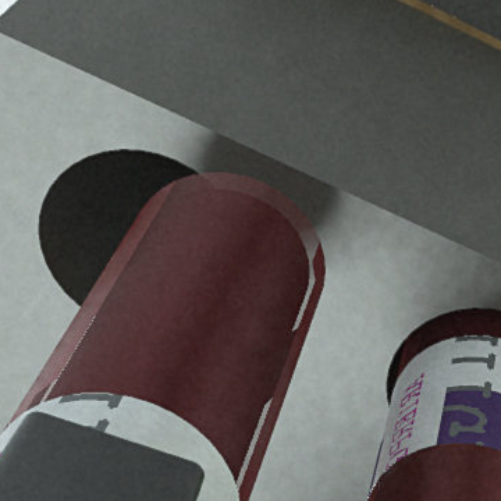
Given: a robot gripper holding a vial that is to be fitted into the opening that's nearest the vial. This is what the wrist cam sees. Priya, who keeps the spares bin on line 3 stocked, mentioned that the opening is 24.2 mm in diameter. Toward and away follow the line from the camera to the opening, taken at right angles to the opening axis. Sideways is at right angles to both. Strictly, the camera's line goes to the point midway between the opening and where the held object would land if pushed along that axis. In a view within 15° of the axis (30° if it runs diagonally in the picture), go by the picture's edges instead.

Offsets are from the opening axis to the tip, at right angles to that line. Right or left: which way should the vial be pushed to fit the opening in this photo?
It should be pushed to the left.
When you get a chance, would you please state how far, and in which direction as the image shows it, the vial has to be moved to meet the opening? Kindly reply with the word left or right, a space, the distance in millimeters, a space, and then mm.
left 9 mm
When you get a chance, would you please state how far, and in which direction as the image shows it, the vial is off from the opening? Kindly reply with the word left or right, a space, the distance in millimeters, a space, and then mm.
right 9 mm
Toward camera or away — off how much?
10 mm toward the camera.
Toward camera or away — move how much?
10 mm away from the camera.
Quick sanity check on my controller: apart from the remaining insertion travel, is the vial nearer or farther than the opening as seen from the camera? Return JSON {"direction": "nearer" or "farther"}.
{"direction": "nearer"}
